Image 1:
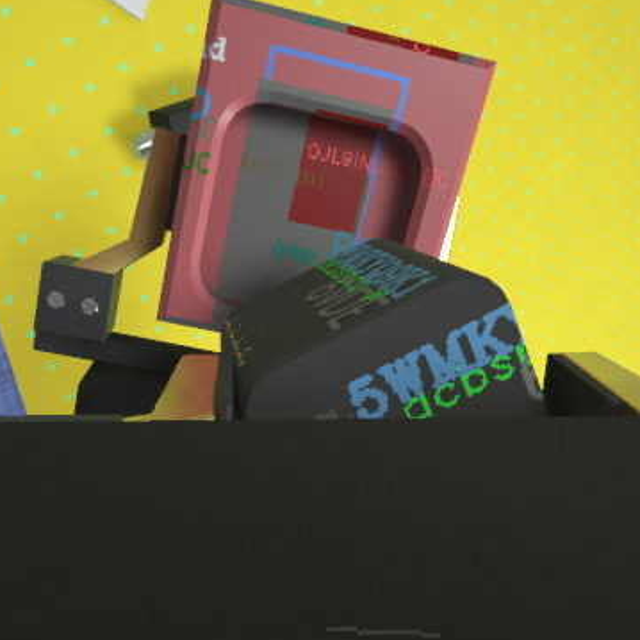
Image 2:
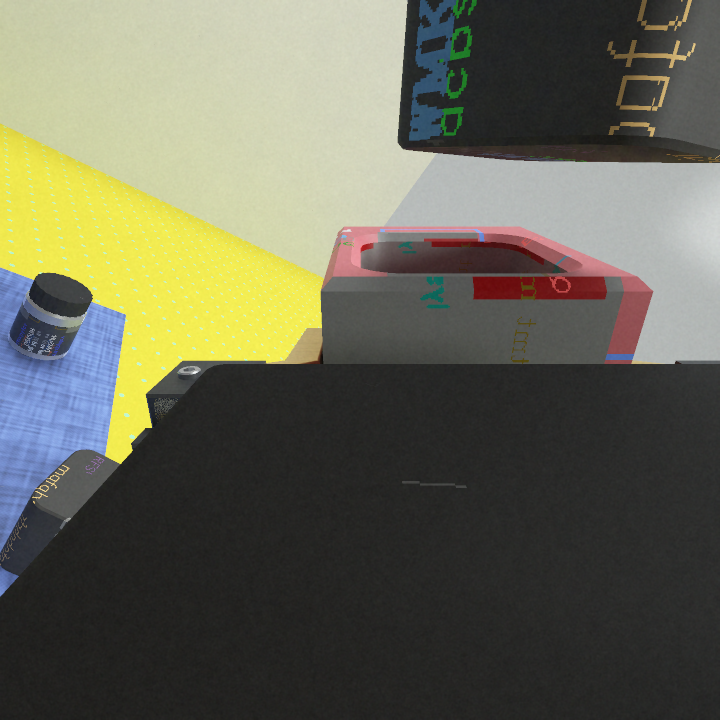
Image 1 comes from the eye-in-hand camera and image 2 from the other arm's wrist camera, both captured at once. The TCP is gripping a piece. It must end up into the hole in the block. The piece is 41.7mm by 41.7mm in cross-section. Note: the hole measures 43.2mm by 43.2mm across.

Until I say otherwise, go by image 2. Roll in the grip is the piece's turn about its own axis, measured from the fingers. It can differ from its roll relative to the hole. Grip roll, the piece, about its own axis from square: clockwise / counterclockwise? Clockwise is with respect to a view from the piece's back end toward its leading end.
counterclockwise

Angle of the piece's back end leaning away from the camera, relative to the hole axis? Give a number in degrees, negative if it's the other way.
+2.3

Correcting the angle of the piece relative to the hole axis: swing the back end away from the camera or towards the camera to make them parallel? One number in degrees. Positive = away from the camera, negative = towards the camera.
-2.3

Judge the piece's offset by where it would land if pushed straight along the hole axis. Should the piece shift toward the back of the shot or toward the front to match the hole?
Toward the back

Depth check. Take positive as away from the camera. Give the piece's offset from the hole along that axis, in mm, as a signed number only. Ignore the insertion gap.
-20

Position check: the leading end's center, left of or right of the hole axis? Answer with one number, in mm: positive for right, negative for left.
+17

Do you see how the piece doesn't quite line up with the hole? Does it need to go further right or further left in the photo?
It needs to go further left.

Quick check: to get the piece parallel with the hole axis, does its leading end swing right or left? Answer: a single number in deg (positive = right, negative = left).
+2.0

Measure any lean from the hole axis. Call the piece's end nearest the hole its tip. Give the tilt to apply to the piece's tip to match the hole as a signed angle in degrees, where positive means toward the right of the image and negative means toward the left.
+2.0°
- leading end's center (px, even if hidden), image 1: (343, 365)
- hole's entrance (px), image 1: (310, 222)
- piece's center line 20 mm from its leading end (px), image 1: (367, 394)
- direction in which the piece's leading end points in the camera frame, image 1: [-0.11, -0.33, 0.94]
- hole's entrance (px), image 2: (452, 249)
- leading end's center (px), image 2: (556, 155)
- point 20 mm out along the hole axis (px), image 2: (460, 154)
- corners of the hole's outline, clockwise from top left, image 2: (360, 234), (513, 234), (588, 271), (360, 271)
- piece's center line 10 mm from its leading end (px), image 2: (571, 83)
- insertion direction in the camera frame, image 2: [0.00, 0.90, 0.43]
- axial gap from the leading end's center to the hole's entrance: 20 mm
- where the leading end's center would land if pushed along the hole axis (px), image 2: (534, 274)
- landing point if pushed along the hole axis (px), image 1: (328, 341)

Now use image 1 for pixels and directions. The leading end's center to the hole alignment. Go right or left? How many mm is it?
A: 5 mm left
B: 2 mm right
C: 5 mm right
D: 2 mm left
A

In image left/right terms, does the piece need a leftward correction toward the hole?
Yes
